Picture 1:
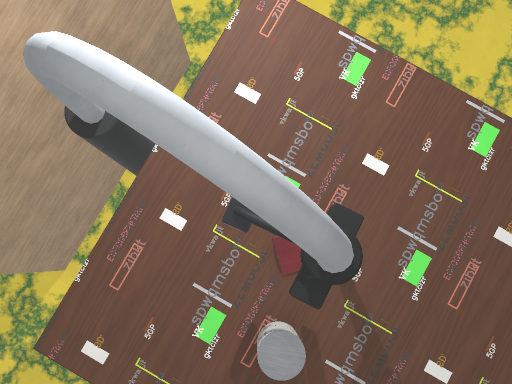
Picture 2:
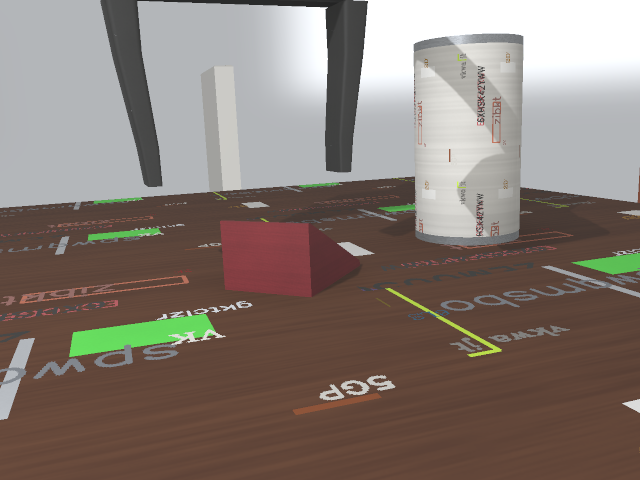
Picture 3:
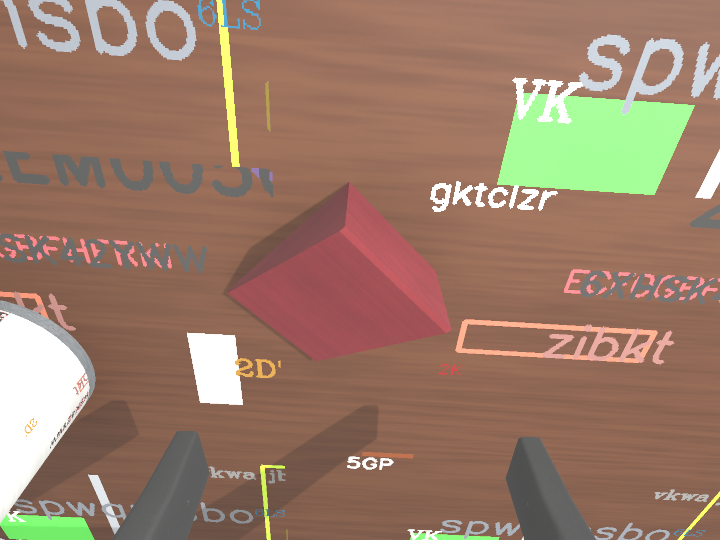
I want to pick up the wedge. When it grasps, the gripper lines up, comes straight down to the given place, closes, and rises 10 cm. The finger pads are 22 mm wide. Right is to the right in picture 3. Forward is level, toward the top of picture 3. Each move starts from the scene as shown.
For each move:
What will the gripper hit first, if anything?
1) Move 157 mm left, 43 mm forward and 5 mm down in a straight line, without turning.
The can
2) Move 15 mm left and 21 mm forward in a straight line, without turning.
Nothing
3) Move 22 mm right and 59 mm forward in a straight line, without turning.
Nothing
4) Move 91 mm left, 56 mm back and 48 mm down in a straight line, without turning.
The can
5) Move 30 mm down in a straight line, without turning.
Nothing
